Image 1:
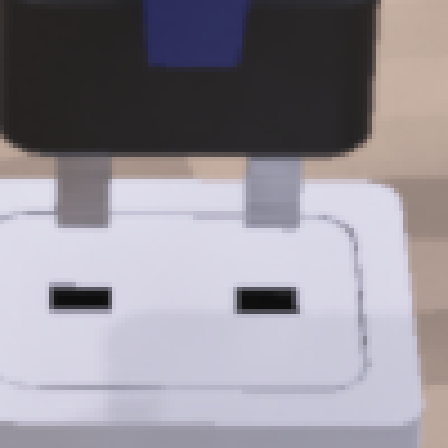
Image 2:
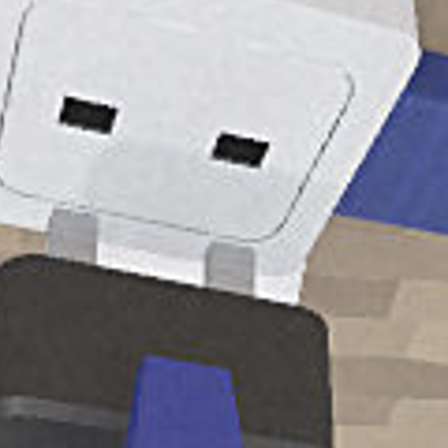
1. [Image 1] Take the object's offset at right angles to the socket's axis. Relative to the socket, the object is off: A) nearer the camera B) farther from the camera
A
